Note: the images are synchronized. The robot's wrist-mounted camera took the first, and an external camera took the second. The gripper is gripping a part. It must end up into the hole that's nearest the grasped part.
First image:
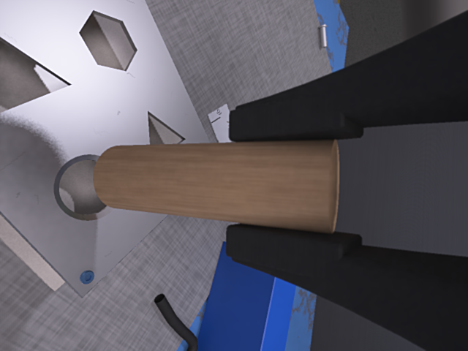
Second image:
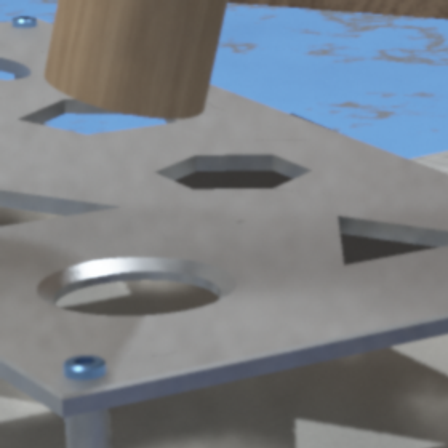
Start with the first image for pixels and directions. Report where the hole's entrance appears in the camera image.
(91, 187)
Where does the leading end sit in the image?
(121, 177)
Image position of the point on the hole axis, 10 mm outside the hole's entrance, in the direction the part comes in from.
(103, 188)
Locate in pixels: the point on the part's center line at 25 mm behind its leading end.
(186, 179)
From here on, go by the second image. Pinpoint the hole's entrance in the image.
(137, 285)
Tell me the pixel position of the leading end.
(125, 91)
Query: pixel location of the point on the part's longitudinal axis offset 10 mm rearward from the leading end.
(140, 14)
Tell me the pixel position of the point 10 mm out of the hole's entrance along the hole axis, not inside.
(133, 209)
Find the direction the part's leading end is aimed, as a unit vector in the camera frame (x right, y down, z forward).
[-0.27, 0.90, 0.33]
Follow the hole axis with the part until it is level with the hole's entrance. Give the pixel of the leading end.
(134, 276)
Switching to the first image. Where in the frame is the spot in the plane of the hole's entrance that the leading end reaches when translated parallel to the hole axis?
(88, 176)
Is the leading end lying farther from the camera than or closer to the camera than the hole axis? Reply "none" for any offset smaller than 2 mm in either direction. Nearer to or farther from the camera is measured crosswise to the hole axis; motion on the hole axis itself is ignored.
none
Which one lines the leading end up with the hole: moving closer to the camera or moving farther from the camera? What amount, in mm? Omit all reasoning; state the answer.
1 mm farther
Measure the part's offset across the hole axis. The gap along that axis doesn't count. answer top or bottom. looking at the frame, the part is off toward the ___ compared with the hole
top
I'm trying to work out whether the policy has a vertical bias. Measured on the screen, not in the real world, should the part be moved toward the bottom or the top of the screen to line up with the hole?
Bottom
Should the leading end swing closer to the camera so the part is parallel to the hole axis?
No
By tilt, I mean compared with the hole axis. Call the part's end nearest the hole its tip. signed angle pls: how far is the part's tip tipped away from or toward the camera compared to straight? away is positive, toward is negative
-14°
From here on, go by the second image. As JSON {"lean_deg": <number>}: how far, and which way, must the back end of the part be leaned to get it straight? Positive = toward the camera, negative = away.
{"lean_deg": -4}
